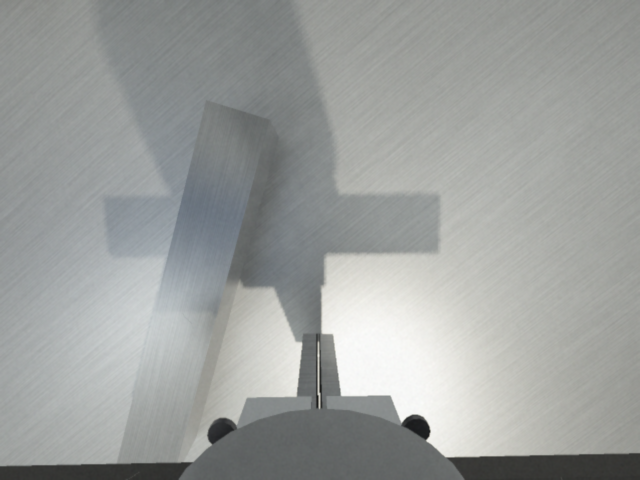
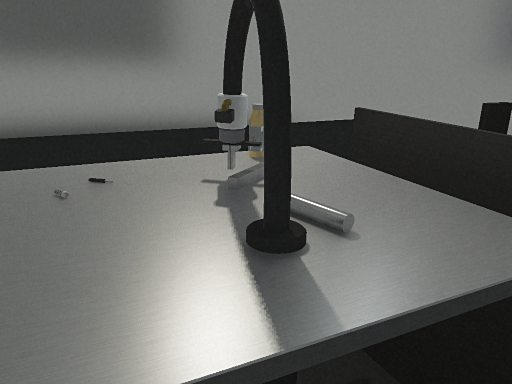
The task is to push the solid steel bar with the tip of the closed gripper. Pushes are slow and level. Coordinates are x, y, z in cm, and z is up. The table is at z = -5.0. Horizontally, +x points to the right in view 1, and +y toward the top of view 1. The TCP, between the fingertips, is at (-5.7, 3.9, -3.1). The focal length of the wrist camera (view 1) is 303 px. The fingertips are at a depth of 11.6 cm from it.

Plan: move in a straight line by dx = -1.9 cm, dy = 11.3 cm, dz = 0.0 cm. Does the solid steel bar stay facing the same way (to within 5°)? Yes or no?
Yes

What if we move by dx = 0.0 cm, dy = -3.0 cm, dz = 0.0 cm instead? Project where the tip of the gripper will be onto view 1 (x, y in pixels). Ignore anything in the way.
(318, 436)
